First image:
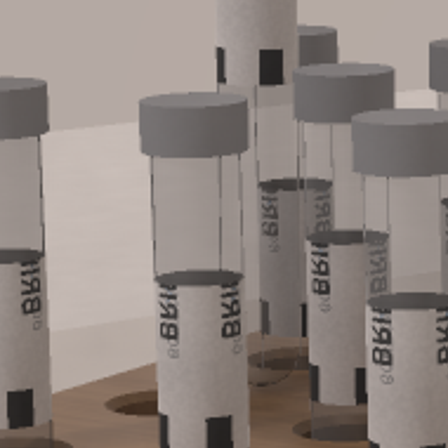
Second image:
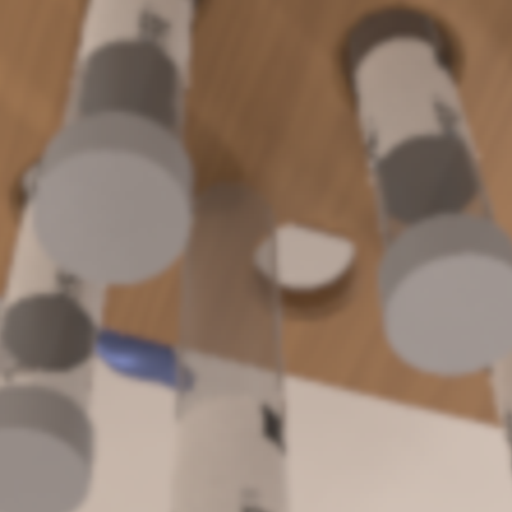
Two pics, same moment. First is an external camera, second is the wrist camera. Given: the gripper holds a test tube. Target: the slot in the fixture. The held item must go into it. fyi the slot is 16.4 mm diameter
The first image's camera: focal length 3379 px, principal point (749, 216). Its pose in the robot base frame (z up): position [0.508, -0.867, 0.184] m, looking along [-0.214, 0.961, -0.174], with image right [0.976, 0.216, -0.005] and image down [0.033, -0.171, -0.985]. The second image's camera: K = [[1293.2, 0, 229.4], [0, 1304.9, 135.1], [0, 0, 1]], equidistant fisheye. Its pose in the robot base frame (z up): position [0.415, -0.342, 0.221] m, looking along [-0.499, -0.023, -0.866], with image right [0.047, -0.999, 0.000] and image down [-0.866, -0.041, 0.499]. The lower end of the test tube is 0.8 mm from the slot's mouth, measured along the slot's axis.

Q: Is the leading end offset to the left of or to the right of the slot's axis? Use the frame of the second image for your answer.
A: left
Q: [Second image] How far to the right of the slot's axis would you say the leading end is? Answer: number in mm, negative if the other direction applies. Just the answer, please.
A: -11.0
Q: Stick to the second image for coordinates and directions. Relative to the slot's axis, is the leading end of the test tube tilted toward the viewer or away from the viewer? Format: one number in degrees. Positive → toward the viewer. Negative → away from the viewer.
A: -1
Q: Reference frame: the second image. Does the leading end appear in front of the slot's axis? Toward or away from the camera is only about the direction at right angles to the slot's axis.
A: yes
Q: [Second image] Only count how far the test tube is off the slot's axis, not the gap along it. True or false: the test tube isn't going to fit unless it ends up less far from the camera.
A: False
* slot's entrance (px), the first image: (163, 402)
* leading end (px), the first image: (261, 384)
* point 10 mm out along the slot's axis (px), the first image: (161, 342)
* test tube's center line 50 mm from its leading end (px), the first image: (257, 87)
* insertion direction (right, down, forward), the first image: [0.00, 0.98, 0.17]
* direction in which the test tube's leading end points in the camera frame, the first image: [-0.01, 0.98, 0.18]
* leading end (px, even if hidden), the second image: (230, 204)
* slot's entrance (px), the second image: (305, 272)
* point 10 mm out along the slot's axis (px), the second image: (309, 311)
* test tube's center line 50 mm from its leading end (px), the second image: (230, 431)
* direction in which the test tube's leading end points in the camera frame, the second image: [0.00, -0.49, 0.87]
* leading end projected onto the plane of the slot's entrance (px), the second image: (230, 201)
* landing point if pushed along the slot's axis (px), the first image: (262, 389)
